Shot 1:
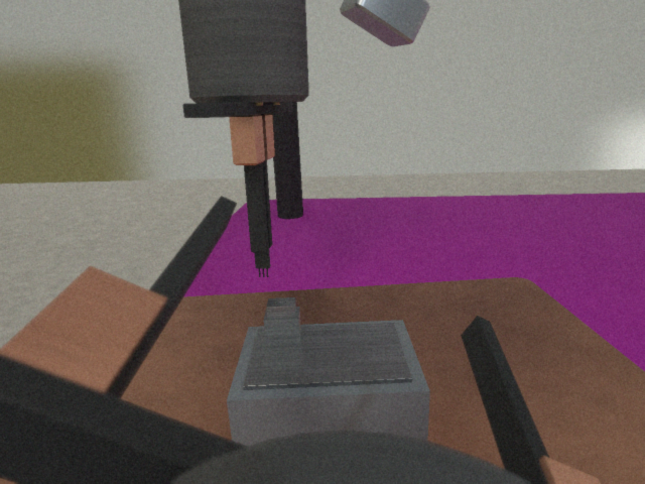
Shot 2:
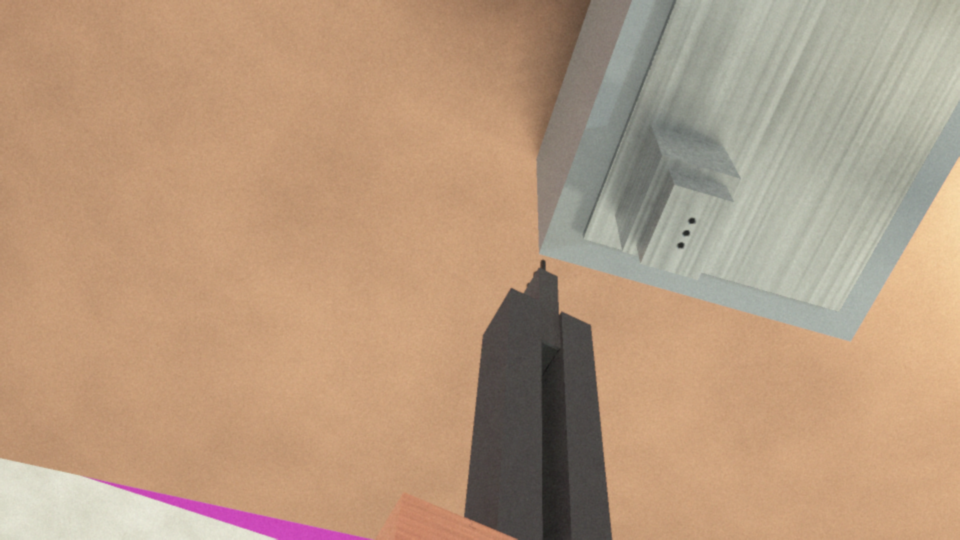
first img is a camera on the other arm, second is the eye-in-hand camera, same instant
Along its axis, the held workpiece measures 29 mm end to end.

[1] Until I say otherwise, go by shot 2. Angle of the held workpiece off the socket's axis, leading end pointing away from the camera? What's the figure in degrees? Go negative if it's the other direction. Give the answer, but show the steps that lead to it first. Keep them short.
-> If it were straight, the held workpiece would be seen about 29° from end-on
It's seen about 28° from end-on
Its tail end leans 29 - 28 = 1° nearer to the camera, so its leading end points further from the camera
So: 1
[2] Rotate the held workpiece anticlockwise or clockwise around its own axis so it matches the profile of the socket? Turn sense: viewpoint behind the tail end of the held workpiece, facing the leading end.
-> Anticlockwise
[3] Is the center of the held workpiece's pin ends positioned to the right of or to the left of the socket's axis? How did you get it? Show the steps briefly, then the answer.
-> Leading end at (536, 273), socket at (686, 233)
Gap along the axis ≈ 6.2 mm
Pushed straight in, it lands at (535, 257)
Its miss has a component of 152.4 px to the left
Scale that way ≈ 5.68 px/mm
Offset = 152.4 / 5.68 = 26.8 mm
So: Left
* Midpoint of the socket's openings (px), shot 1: (281, 302)
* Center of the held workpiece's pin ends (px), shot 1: (263, 277)
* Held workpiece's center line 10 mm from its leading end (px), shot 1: (262, 262)
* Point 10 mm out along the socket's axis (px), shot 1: (279, 286)
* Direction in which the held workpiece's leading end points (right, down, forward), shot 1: [0.02, 0.95, 0.31]
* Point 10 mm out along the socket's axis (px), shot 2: (695, 260)
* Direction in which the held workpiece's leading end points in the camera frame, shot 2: [0.06, -0.46, 0.89]
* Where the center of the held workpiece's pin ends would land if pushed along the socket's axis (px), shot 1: (264, 286)
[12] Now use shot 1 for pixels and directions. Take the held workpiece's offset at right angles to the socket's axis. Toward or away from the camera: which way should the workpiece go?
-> Toward the camera
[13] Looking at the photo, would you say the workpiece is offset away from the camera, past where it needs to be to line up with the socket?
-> Yes
